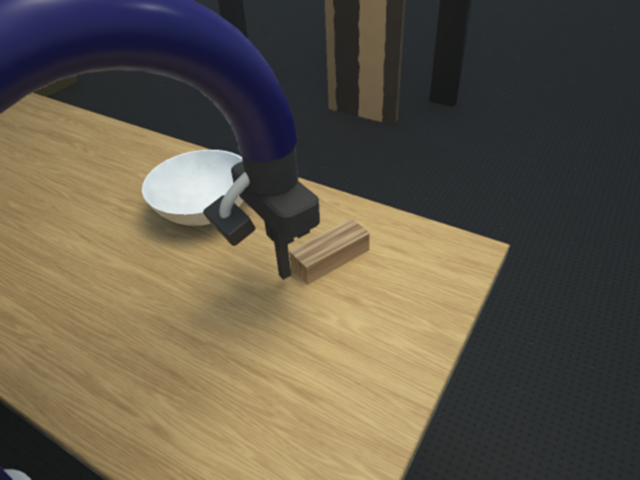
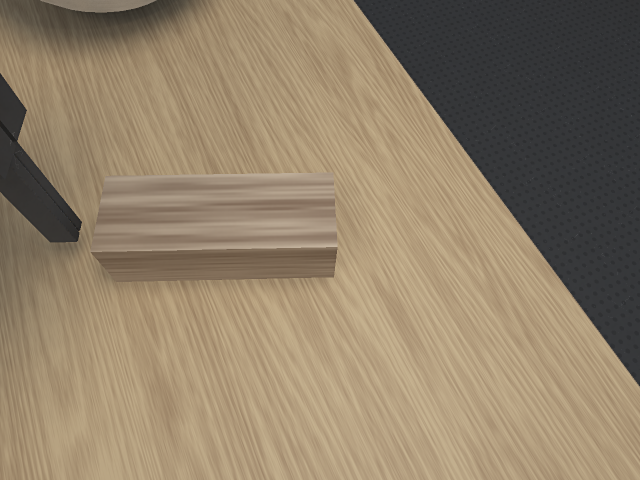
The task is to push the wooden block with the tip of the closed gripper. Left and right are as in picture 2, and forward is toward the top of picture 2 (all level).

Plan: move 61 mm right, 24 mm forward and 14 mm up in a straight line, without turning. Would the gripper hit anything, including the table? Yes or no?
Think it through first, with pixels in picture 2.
Path of the gripper's tip: (66, 232) to (182, 181)
Height above the table: 17 mm to 31 mm
After 18 mm, a finger hits the wooden block at (112, 208).
Answer: Yes
